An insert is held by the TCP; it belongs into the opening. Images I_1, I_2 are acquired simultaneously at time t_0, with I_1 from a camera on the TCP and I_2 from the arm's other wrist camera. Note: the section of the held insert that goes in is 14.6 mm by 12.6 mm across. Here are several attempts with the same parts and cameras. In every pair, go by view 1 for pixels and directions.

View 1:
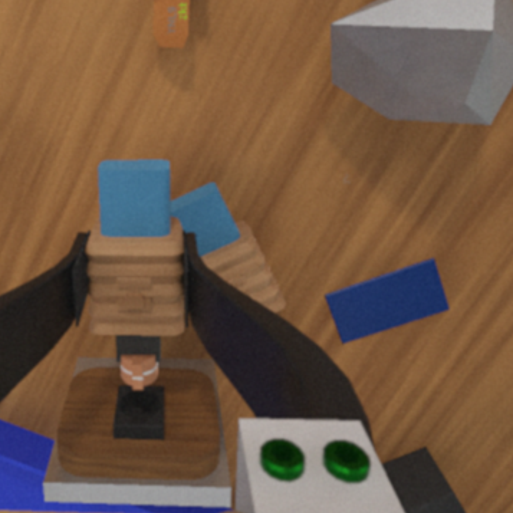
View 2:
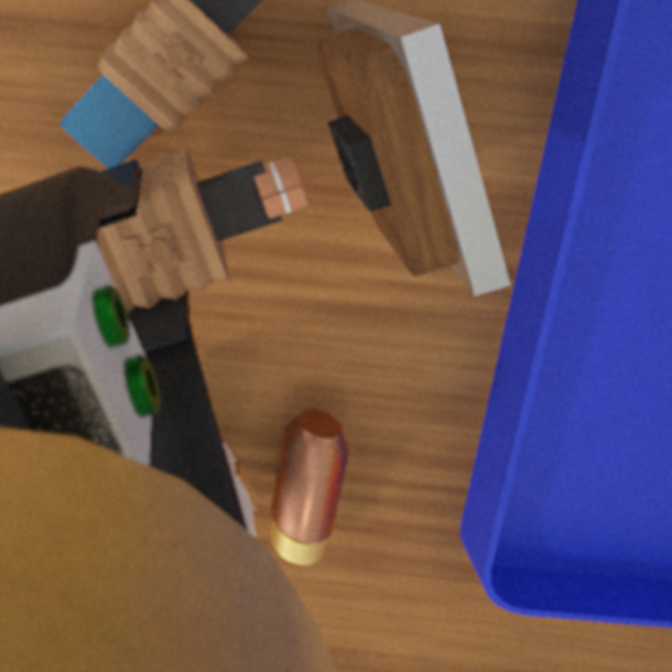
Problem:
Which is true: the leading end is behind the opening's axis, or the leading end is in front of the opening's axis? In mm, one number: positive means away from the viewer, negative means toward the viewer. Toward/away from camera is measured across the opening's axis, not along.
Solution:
0
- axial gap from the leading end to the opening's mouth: 12 mm

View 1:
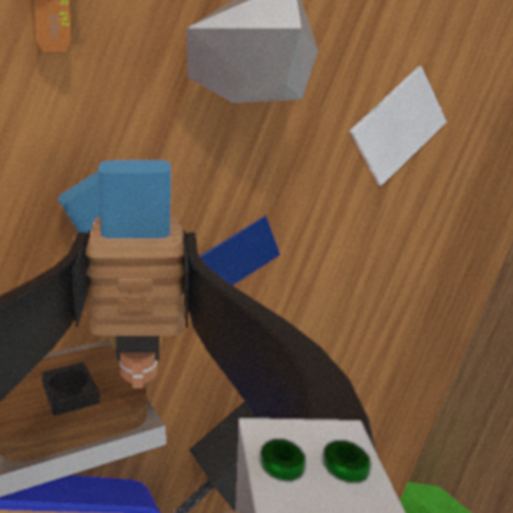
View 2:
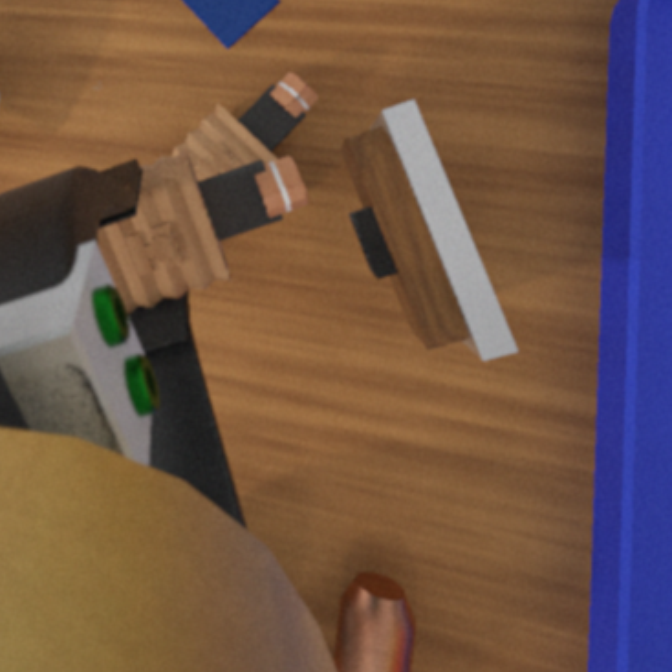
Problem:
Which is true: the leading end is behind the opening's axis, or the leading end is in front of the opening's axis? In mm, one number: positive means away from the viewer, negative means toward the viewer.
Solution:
-14
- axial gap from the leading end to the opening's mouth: 9 mm

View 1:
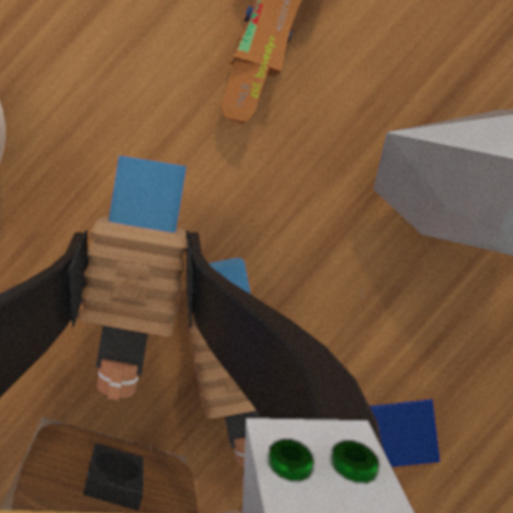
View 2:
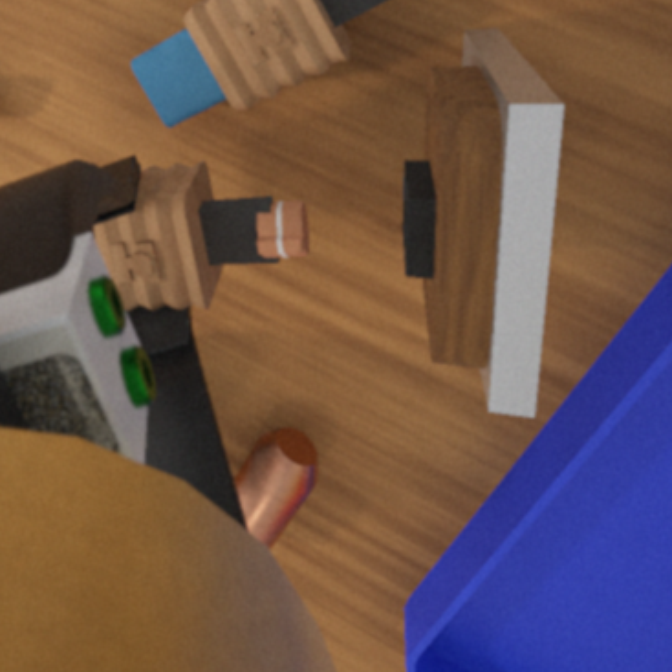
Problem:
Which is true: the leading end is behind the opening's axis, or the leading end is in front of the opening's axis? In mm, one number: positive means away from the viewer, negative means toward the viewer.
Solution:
+5
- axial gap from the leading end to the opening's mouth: 21 mm

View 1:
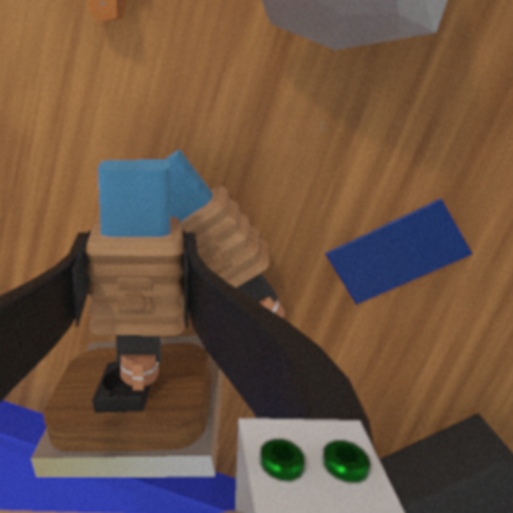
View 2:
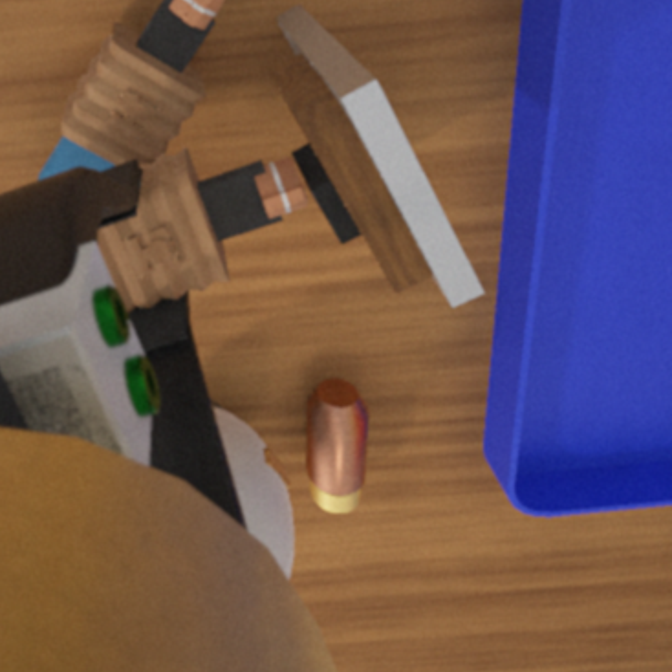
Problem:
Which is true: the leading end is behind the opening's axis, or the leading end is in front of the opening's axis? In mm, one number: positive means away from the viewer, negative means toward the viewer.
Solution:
-3
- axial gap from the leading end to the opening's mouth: 1 mm

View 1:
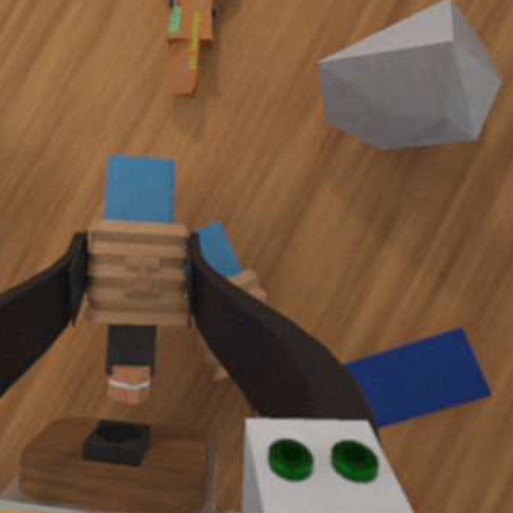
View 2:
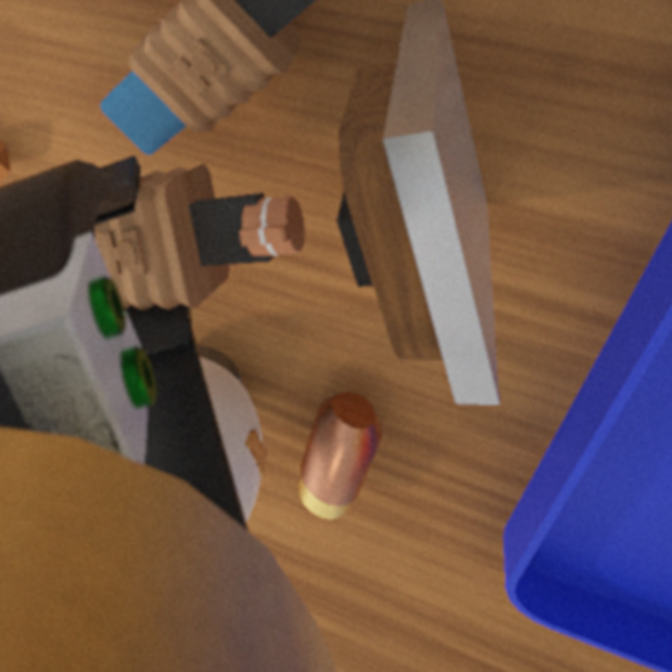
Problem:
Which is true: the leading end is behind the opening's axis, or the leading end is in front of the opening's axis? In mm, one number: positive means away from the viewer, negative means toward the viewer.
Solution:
-3
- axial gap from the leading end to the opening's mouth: 11 mm

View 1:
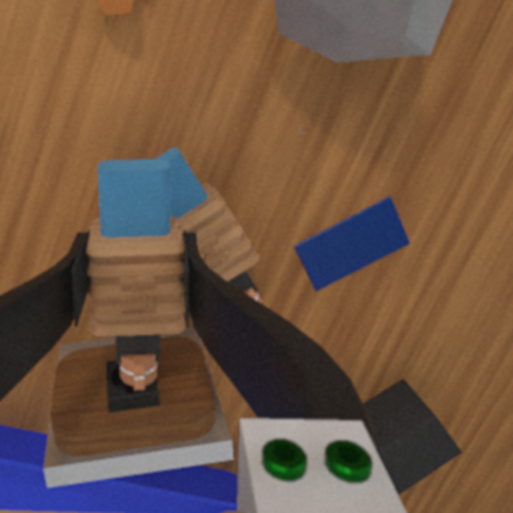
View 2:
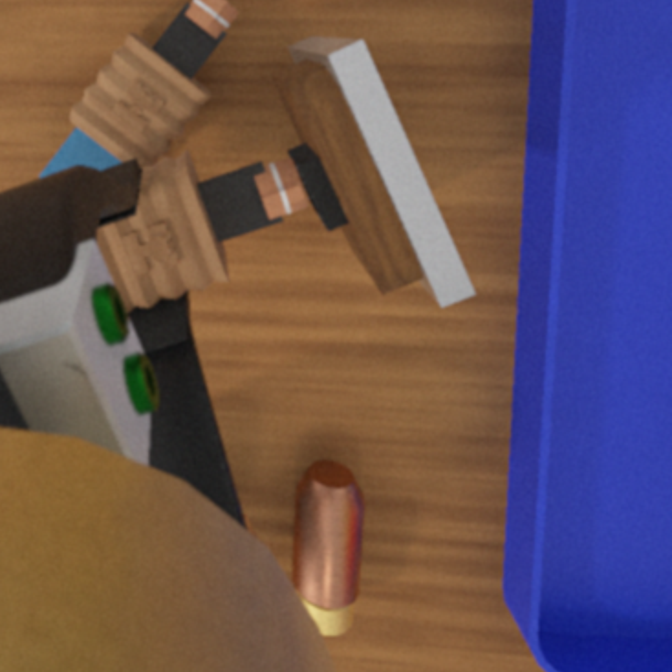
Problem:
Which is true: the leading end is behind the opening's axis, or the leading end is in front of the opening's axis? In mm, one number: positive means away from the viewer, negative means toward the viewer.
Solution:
-1
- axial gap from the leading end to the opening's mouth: 1 mm
